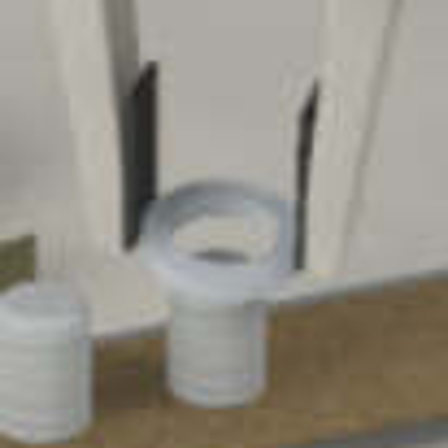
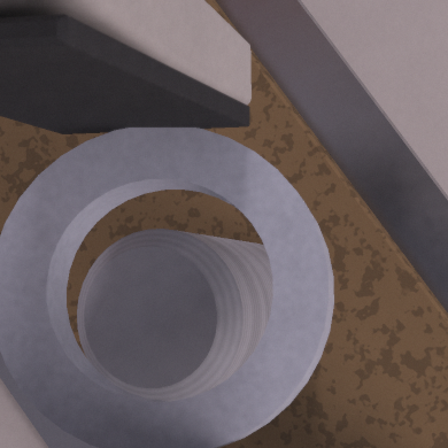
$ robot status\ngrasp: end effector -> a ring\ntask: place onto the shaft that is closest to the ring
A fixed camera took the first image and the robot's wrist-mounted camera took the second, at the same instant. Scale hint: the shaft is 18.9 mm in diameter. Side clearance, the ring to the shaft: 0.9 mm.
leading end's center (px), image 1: (222, 250)
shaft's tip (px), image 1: (217, 266)
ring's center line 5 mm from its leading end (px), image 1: (224, 229)
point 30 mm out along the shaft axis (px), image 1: (219, 124)
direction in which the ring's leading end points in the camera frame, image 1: [-0.04, 0.83, 0.56]
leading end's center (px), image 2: (174, 294)
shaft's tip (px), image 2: (149, 317)
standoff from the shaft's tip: 7 mm
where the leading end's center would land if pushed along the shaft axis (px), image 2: (203, 295)
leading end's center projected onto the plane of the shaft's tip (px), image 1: (222, 281)
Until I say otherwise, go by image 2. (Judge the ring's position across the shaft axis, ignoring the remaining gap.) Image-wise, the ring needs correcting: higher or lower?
Lower
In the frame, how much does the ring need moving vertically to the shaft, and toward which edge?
2 mm, toward the bottom edge
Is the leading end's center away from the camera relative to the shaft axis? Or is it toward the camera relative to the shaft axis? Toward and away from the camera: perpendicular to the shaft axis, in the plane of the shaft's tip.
toward
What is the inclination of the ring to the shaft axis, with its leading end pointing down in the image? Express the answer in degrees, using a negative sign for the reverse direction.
+5
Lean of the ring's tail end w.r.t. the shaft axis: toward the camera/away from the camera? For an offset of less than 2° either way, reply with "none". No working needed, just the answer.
toward
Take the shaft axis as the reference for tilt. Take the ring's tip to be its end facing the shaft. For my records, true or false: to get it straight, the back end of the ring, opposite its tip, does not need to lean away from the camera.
False
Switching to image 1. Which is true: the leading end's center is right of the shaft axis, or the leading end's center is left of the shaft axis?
right
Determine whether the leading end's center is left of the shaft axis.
no
